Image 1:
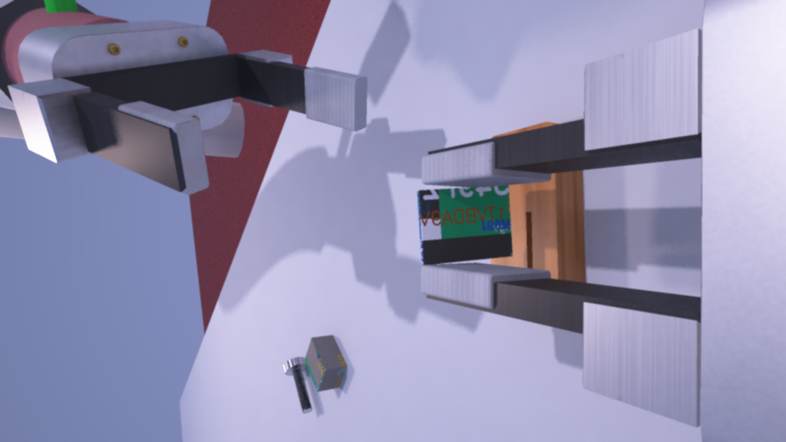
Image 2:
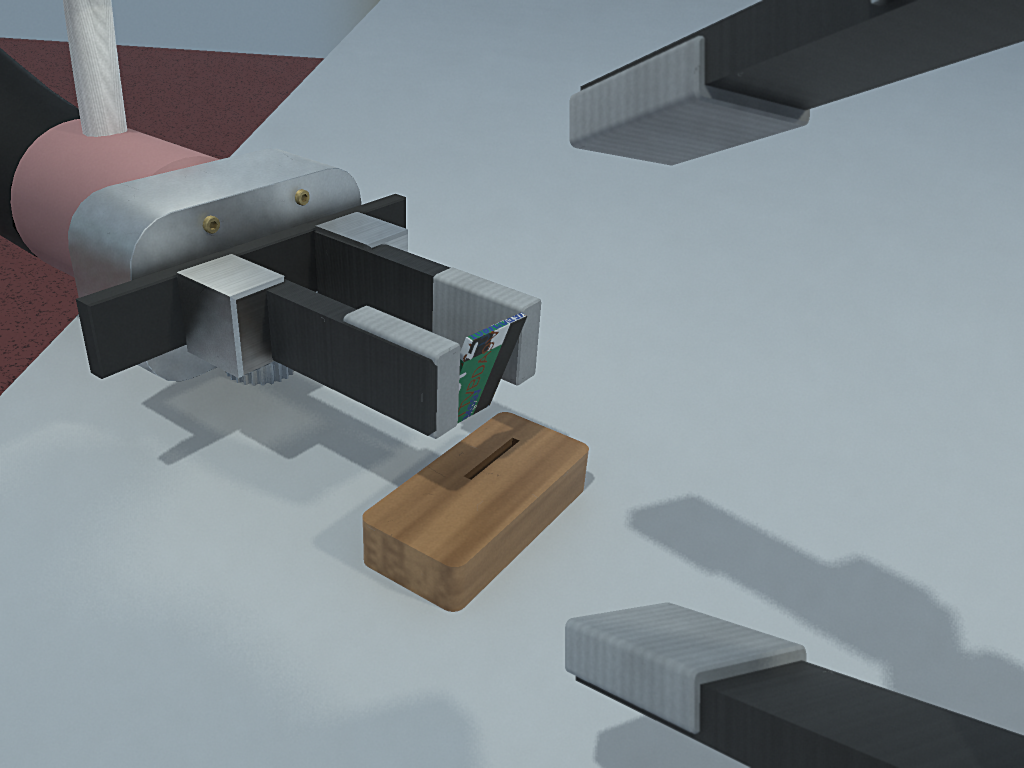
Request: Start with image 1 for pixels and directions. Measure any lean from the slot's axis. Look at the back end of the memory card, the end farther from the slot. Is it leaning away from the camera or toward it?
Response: Away
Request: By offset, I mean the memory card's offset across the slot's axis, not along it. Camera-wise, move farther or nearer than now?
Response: Farther
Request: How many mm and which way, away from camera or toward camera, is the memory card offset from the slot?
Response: 5.4 mm toward the camera.
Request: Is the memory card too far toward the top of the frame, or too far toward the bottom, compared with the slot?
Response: Too far toward the top
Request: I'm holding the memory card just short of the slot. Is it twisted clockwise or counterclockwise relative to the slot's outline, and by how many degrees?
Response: Clockwise, 2.4 degrees.
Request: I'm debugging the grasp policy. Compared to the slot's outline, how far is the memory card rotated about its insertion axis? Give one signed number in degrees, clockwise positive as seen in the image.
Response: 2.4°
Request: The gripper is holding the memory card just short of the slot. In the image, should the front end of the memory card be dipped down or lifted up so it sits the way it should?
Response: down
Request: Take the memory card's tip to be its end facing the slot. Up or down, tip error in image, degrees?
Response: Up 4.2°
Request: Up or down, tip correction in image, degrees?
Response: Down 4.2°
